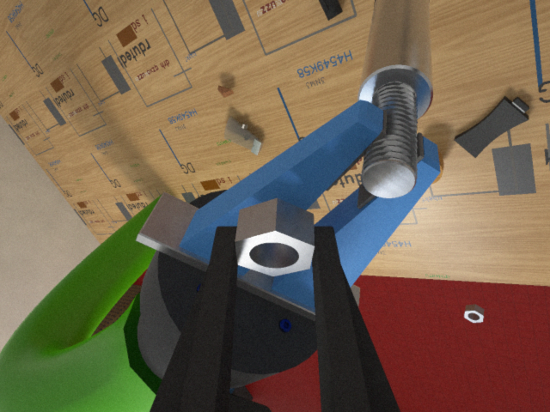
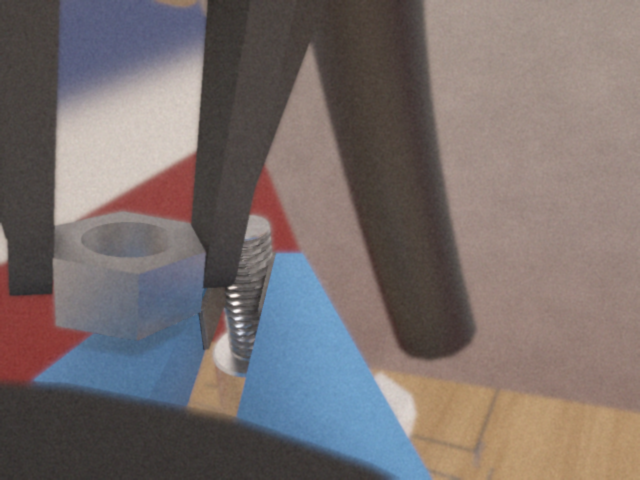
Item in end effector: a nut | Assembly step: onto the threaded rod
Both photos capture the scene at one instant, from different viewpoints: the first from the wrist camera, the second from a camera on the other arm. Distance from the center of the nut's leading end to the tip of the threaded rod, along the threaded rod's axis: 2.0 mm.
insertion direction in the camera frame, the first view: [0.25, -0.75, 0.61]
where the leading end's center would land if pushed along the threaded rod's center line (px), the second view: (131, 311)
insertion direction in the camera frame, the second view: [0.03, 0.90, 0.44]
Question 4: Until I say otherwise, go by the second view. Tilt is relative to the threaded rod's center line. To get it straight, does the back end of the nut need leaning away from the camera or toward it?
Toward the camera
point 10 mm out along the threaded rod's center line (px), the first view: (385, 216)
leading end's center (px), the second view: (128, 300)
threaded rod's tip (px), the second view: (242, 225)
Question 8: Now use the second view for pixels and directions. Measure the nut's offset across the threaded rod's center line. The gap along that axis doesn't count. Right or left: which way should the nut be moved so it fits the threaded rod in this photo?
right
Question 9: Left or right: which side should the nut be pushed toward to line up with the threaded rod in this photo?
right
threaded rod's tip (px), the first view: (388, 181)
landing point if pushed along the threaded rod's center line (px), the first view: (277, 217)
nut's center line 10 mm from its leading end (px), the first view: (274, 255)
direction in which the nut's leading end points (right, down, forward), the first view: [0.05, -0.78, 0.63]
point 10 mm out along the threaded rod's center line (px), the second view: (237, 179)
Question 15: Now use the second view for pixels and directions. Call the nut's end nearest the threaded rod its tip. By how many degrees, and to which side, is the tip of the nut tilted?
11° to the left
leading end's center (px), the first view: (276, 223)
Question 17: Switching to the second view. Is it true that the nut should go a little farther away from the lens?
Yes
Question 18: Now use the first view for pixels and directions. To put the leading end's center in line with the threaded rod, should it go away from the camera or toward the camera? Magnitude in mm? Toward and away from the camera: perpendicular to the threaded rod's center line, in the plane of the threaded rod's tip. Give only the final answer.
toward, 21.6 mm
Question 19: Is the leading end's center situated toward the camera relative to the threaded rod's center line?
no
